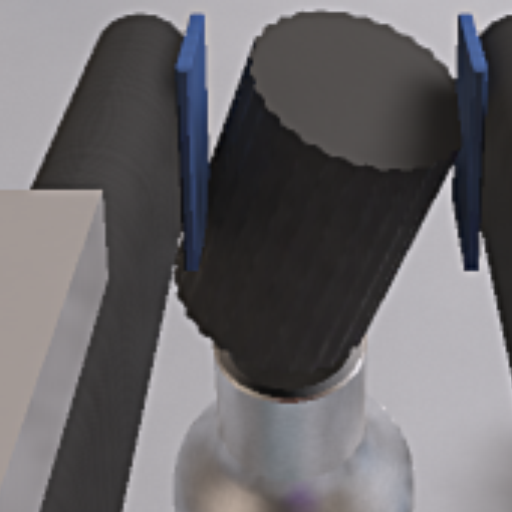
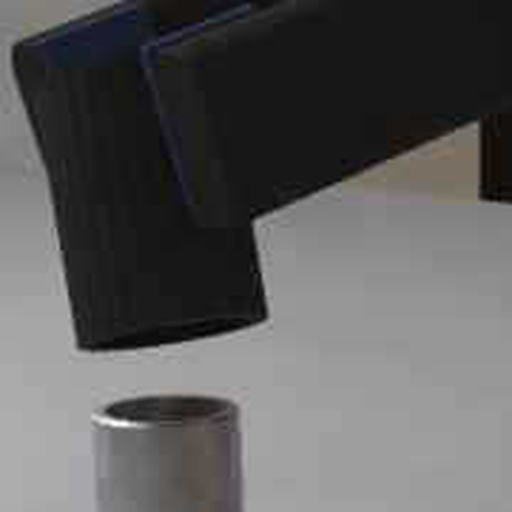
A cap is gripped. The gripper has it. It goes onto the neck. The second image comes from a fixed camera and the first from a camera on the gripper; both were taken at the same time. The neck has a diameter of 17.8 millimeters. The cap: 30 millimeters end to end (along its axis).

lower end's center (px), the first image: (273,287)
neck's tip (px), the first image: (290,338)
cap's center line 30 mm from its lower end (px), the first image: (359,89)
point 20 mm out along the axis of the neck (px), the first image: (286,212)
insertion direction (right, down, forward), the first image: [0.00, 0.80, 0.60]
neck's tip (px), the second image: (165,408)
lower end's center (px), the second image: (173,333)
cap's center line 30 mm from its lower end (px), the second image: (130,80)
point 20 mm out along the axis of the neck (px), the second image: (158,239)
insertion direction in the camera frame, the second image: [0.02, 0.96, 0.28]
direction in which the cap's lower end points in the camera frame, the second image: [0.17, 0.99, 0.01]
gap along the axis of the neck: 9.1 mm
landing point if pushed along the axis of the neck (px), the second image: (176,410)
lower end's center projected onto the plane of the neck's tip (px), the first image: (275,342)

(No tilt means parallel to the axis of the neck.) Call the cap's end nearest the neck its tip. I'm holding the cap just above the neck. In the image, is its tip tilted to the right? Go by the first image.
No

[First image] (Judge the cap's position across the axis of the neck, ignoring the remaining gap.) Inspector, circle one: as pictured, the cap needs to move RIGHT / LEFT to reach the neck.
Right

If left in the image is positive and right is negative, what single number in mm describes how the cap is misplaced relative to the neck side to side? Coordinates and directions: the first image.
+1.7 mm

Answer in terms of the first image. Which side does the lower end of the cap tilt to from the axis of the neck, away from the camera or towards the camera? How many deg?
away, 2°

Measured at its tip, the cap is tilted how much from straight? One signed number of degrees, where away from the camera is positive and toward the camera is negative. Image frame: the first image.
+2°

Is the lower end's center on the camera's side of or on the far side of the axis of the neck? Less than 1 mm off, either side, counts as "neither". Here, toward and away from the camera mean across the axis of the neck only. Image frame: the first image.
neither

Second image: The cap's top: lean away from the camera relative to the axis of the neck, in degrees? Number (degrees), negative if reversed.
+16

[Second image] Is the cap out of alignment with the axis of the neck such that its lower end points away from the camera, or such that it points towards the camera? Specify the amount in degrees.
towards, 16°

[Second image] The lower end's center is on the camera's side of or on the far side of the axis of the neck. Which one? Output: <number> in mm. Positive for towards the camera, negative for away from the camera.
+1.2
